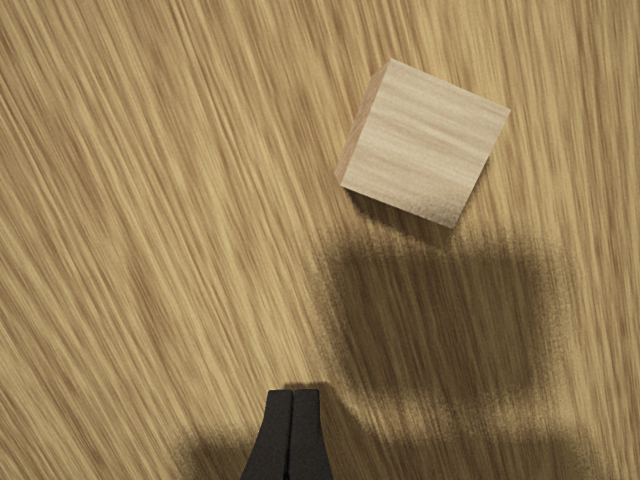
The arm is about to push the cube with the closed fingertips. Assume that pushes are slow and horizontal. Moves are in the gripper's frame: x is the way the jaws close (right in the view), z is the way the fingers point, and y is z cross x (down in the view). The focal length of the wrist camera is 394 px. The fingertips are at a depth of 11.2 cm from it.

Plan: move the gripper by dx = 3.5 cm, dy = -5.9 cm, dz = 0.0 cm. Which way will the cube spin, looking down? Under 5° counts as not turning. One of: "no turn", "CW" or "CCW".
CCW
